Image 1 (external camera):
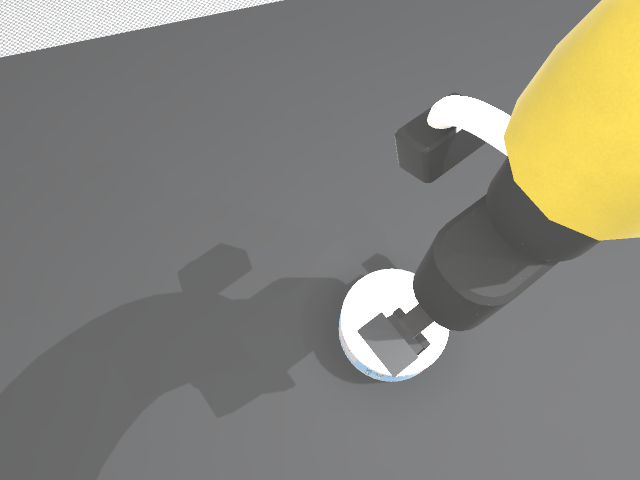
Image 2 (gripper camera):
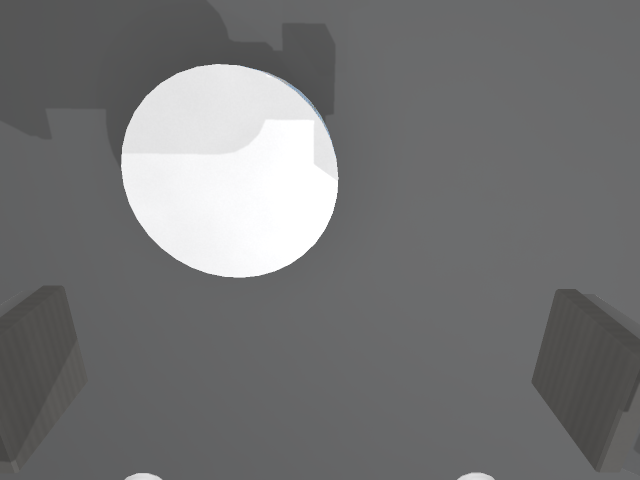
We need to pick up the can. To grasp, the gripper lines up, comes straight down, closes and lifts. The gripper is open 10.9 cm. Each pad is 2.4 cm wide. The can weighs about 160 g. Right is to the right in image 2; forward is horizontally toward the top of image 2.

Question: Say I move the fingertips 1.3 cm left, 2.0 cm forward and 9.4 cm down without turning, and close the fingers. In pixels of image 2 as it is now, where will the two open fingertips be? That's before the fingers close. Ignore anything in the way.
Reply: [158, 168] and [406, 171]

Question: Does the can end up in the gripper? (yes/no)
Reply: no

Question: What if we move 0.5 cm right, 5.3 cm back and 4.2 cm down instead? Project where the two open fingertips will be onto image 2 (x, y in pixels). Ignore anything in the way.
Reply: [183, 386] and [466, 387]

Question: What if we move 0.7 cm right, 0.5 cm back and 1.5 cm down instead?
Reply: [138, 319] and [532, 321]

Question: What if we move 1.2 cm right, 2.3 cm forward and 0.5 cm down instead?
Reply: [122, 233] and [605, 238]

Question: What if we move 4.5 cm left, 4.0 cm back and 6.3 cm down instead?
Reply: [76, 327] and [336, 328]
